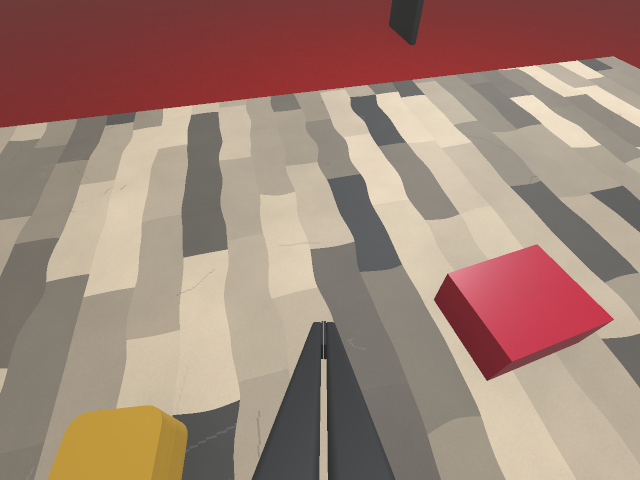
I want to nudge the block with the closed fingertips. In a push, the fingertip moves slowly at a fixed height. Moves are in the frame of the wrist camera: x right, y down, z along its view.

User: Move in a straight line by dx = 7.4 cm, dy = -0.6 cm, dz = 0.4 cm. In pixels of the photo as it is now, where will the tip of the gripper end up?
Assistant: (507, 308)

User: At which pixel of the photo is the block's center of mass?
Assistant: (513, 308)

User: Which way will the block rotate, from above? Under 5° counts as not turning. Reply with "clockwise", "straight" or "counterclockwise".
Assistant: straight
